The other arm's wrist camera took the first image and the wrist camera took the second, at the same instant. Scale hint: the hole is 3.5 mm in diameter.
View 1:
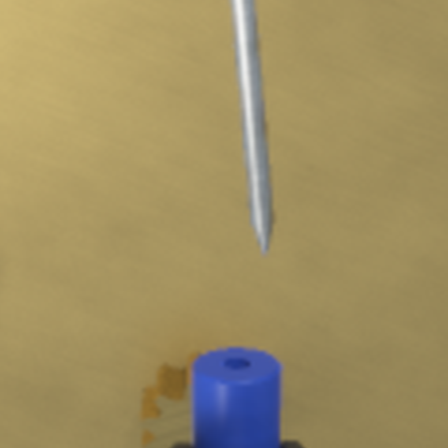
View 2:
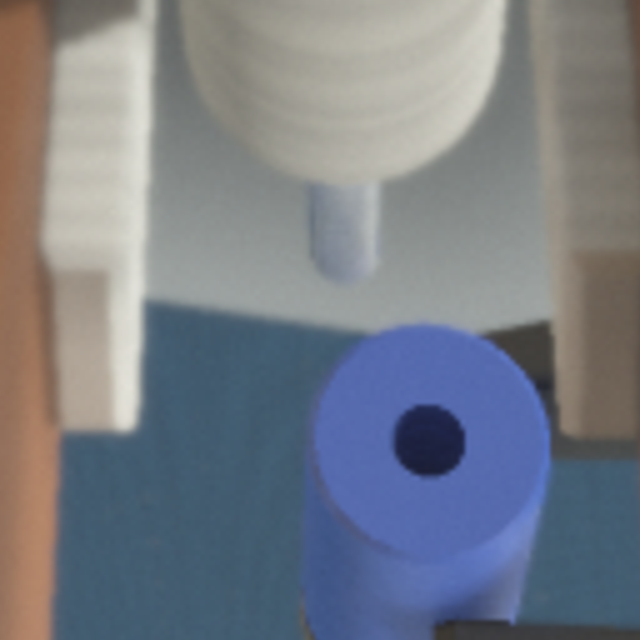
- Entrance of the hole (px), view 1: [236, 363]
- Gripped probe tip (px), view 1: [265, 255]
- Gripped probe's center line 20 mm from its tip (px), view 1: [251, 99]
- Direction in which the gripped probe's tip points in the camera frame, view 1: [0.10, 0.95, 0.29]
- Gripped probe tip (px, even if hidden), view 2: [344, 272]
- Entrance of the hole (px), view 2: [428, 440]
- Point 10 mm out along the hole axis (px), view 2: [436, 381]
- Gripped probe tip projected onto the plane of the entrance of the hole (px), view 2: [339, 355]
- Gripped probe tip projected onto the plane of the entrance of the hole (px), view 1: [265, 350]

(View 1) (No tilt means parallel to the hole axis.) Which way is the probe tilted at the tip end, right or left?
Right

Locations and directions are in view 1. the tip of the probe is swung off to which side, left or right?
right

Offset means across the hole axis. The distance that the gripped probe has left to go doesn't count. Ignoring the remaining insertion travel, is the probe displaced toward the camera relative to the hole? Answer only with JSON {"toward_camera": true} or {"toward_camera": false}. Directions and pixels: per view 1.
{"toward_camera": false}

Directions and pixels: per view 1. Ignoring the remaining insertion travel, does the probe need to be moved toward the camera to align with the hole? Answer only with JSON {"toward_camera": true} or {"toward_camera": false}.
{"toward_camera": true}

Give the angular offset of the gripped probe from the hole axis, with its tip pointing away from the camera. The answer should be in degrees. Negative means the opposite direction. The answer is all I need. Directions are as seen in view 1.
-1

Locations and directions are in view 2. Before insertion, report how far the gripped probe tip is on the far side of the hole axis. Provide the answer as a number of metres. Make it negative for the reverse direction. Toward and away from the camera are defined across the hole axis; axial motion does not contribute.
0.0035

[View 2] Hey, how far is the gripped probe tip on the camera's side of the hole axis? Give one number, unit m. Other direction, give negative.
-0.0035
